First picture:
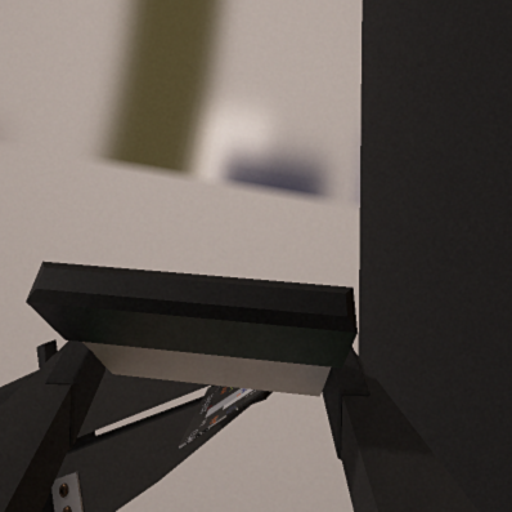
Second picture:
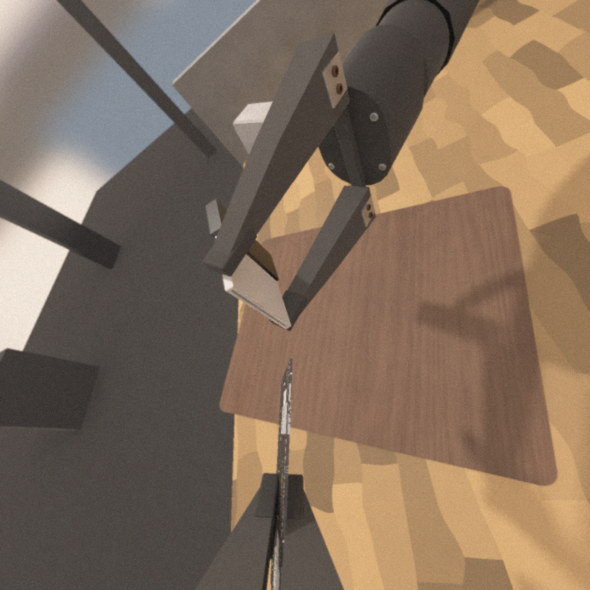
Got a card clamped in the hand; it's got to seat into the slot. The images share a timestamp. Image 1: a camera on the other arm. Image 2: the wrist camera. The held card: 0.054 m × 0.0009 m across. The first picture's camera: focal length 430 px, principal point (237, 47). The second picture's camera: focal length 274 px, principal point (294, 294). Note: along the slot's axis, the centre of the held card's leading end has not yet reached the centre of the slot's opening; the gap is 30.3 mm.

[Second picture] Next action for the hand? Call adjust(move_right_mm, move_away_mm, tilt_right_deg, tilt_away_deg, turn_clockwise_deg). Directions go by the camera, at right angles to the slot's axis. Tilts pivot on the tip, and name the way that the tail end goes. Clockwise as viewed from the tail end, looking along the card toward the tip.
adjust(-3.0, -10.1, 19, -7, -32)
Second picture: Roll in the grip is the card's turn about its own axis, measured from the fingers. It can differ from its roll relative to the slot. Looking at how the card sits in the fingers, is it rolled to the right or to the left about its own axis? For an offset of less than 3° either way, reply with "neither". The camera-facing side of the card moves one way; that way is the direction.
right
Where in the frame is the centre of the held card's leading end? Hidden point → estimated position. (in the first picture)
(254, 397)
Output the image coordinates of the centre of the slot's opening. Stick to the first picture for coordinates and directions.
(214, 375)
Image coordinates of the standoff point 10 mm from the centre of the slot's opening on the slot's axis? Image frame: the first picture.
(217, 384)
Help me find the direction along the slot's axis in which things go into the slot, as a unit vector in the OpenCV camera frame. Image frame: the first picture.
[-0.04, -0.75, -0.66]
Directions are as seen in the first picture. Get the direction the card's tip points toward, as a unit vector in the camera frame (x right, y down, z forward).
[-0.05, -0.48, -0.88]
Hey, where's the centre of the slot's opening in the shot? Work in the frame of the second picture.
(263, 311)
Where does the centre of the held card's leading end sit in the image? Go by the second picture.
(286, 370)
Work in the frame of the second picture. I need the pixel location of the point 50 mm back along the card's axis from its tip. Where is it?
(280, 493)
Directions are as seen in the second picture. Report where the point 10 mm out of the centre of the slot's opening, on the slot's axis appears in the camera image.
(268, 328)
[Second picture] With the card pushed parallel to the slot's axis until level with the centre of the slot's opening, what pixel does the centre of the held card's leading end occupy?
(271, 319)
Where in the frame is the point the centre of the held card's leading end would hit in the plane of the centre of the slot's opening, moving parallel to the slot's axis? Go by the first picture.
(252, 373)
